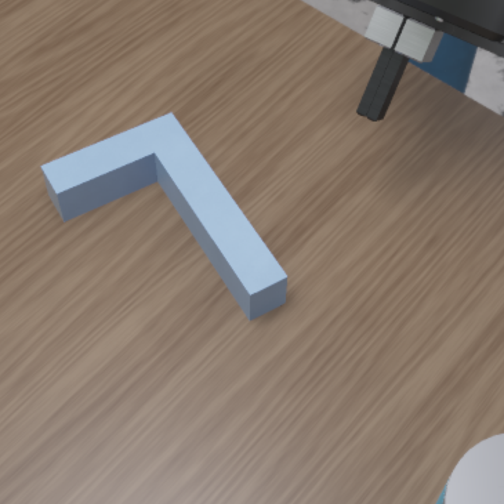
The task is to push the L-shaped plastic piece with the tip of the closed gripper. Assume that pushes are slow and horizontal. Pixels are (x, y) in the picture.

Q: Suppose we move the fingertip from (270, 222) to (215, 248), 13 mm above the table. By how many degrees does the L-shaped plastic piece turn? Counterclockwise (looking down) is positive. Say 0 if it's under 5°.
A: -18
